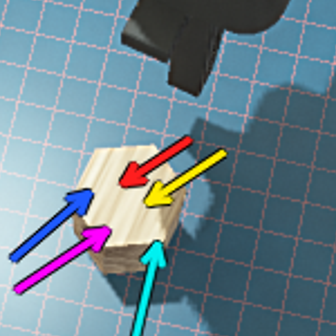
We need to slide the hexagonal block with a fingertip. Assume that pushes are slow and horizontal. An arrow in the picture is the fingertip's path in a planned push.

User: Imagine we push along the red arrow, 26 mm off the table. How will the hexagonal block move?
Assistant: It slides, and turns counterclockwise by about 35° (seen from above).
